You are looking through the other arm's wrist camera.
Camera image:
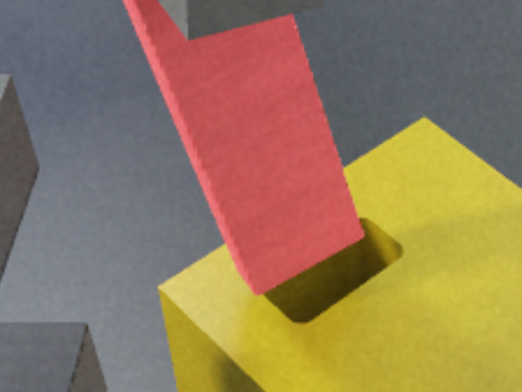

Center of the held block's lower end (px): (301, 254)
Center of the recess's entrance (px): (332, 268)
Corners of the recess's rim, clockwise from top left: (253, 285), (362, 212), (409, 251), (299, 329)
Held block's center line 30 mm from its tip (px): (234, 74)
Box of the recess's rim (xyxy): [253, 212, 409, 329]
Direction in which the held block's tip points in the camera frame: [0.18, 0.75, 0.63]
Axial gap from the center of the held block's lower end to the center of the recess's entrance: 4.7 mm
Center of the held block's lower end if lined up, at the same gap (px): (331, 245)
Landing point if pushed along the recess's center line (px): (303, 277)

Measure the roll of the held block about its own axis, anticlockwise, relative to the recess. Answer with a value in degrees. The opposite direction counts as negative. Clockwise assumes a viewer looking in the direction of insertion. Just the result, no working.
-13

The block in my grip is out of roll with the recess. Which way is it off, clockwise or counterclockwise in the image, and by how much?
Clockwise, by 13°.

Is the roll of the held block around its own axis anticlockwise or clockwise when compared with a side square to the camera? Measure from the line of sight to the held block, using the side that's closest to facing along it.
Anticlockwise

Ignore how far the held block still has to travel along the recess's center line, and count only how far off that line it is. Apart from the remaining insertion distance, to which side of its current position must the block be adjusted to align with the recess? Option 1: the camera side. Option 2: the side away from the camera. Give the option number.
2

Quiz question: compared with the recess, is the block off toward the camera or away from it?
Toward it

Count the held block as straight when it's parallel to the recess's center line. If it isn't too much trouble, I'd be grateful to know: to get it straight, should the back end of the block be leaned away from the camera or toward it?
Toward

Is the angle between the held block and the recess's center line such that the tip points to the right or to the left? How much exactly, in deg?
Right, 12 deg

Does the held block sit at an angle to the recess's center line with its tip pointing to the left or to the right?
Right
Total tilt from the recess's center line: 14 deg
